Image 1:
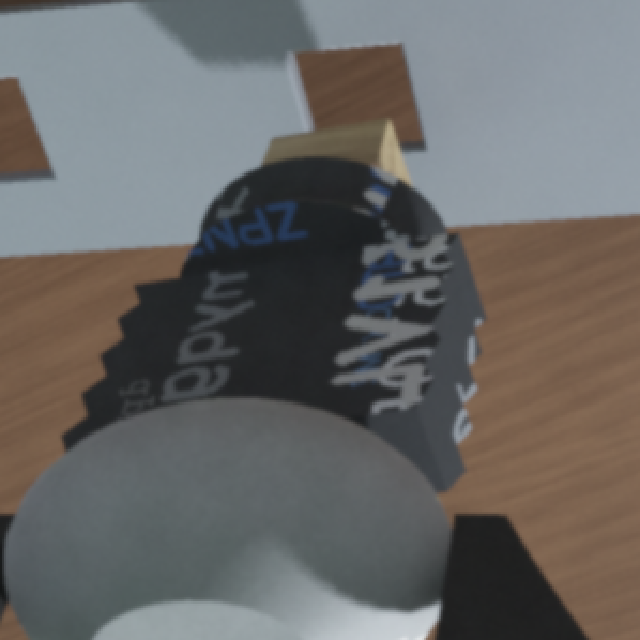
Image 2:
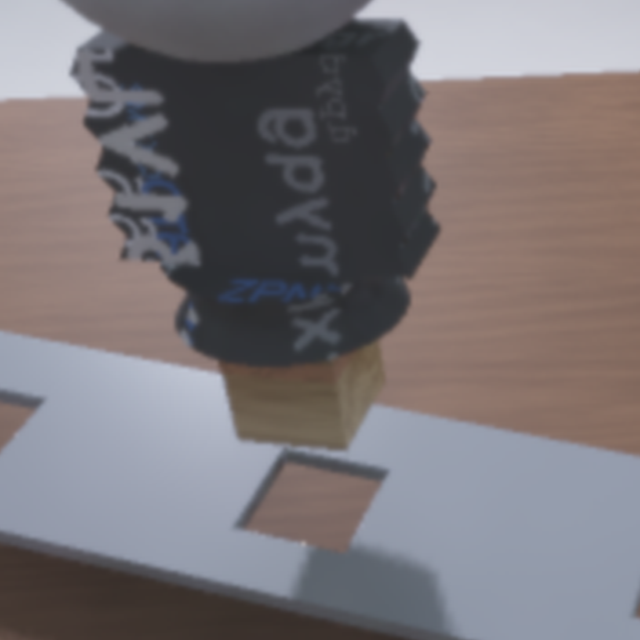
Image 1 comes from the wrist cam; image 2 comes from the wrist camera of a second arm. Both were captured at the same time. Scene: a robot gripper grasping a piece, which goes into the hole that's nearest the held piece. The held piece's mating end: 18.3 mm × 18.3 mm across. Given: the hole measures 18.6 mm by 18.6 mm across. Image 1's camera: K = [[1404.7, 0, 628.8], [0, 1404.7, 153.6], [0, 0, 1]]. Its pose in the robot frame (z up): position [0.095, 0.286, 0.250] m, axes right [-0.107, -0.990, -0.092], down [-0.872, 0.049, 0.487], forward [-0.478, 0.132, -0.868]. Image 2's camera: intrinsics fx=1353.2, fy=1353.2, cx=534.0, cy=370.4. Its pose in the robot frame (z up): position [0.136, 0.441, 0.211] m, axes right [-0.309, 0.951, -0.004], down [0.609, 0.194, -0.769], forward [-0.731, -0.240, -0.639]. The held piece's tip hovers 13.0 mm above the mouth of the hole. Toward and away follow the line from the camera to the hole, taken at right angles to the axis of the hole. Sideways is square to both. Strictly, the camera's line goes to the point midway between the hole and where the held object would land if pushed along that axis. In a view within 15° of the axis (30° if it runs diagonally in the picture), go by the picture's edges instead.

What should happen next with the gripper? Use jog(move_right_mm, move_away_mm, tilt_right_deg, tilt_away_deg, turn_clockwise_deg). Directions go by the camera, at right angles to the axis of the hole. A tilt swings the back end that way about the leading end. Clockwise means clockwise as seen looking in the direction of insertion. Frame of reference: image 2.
jog(-2.0, -5.7, 2, -6, 3)

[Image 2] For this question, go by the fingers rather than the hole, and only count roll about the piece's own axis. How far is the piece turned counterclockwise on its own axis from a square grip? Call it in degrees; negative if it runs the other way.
11.1
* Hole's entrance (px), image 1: (356, 102)
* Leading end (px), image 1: (349, 174)
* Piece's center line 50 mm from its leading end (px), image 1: (281, 399)
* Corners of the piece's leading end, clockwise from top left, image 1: (276, 136), (388, 117), (419, 211), (312, 228)
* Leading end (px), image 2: (313, 413)
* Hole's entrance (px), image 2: (313, 498)
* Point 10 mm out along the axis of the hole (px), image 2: (306, 453)
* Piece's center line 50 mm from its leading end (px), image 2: (258, 122)
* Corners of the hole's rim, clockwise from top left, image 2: (284, 449), (388, 471), (344, 551), (235, 526)
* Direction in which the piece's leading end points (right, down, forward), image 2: [0.06, 0.82, 0.56]
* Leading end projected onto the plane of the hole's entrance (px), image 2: (322, 472)
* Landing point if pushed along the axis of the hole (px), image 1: (370, 134)

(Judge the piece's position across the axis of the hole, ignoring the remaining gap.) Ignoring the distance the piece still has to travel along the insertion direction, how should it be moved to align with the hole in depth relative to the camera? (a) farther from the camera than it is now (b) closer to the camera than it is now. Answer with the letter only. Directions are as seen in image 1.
b

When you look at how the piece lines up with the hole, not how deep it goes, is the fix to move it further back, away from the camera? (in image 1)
No
